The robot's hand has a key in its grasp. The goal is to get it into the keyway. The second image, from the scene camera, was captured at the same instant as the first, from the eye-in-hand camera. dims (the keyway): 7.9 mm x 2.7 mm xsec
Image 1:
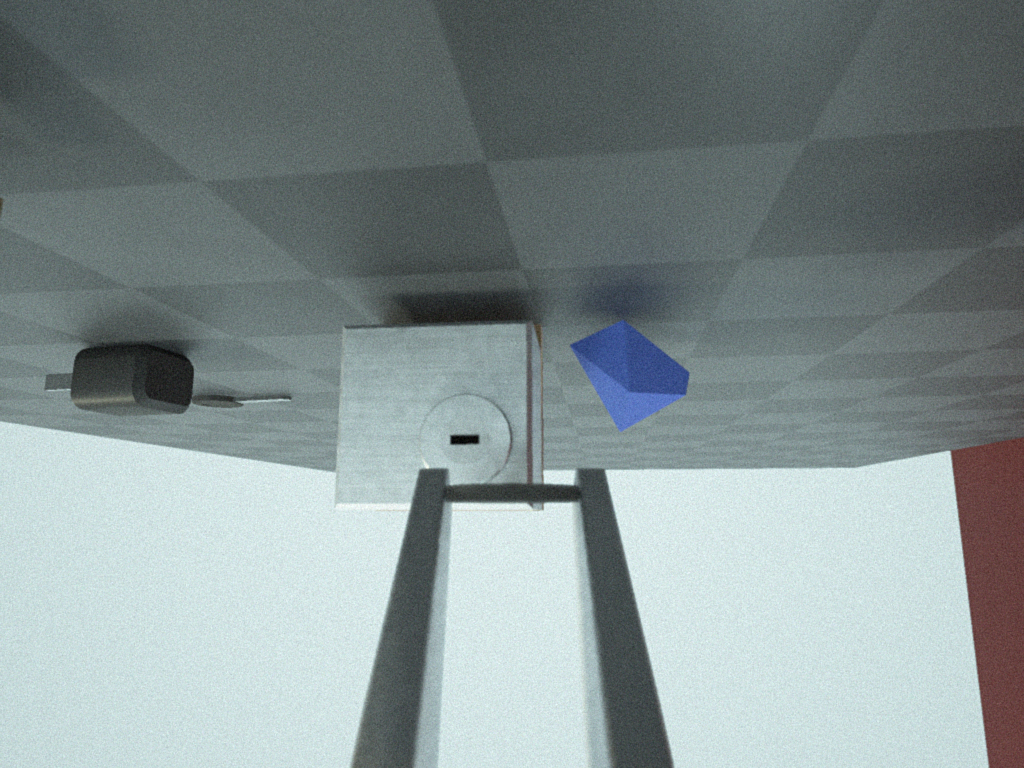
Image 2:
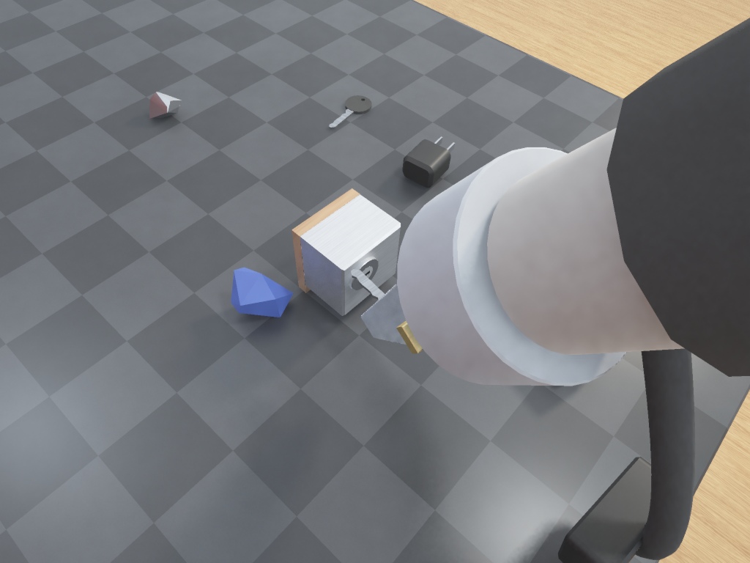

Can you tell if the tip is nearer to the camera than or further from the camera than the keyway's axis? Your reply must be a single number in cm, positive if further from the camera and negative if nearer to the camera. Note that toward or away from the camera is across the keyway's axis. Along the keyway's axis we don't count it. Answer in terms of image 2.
-2.0
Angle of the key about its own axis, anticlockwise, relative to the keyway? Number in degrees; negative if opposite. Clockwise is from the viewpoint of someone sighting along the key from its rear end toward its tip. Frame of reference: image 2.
0
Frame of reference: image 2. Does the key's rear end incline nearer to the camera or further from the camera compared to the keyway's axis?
Nearer
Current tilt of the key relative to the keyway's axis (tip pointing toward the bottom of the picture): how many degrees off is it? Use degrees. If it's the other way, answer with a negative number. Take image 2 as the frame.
-5
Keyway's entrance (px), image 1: (464, 439)
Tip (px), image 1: (511, 499)
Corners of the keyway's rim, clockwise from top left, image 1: (450, 434), (479, 434), (479, 444), (450, 444)
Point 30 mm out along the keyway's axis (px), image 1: (441, 425)
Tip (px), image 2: (352, 270)
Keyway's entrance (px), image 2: (365, 274)
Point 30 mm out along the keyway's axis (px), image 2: (400, 302)
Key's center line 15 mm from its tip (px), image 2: (368, 286)
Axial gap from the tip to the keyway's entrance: 0.0 cm
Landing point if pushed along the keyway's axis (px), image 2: (351, 270)
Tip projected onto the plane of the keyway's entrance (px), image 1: (512, 499)
